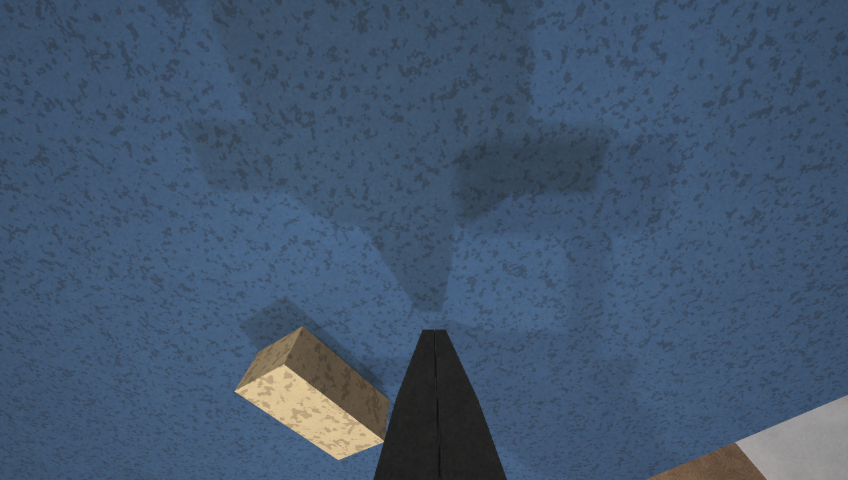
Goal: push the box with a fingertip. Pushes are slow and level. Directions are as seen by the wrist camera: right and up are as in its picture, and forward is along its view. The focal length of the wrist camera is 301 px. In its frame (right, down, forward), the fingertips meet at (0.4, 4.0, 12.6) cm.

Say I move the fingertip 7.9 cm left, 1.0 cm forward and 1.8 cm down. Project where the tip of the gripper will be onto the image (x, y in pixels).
(258, 366)

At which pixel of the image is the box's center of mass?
(321, 396)

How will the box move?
It slides, and turns counterclockwise by about 40° (seen from above).

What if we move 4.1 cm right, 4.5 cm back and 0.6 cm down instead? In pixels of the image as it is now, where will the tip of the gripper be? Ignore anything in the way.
(592, 407)
